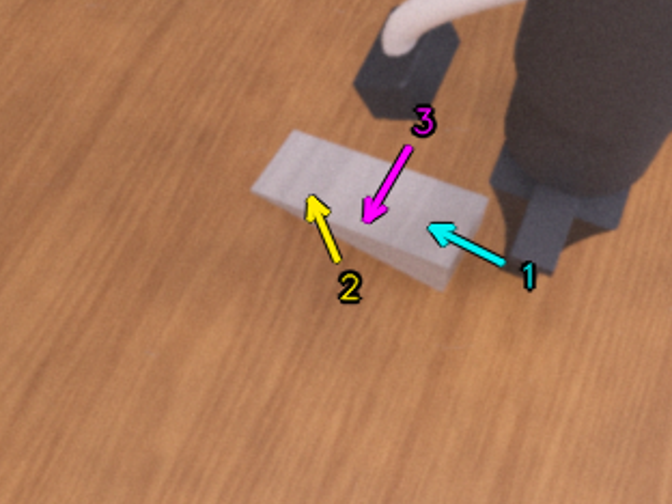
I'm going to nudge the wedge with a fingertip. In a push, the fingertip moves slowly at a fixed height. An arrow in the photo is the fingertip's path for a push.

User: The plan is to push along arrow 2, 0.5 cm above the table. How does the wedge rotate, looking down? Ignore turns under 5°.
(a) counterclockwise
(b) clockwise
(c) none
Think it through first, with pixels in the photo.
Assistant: The push goes from [337, 259] to [311, 199].
In the photo, it goes mostly up.
The center of mass is at [391, 212]. Projected to the push's height, it's at [390, 217].
The push's line passes left of the center of mass.
Pushing up, left of the center of mass, turns it clockwise.
Answer: b
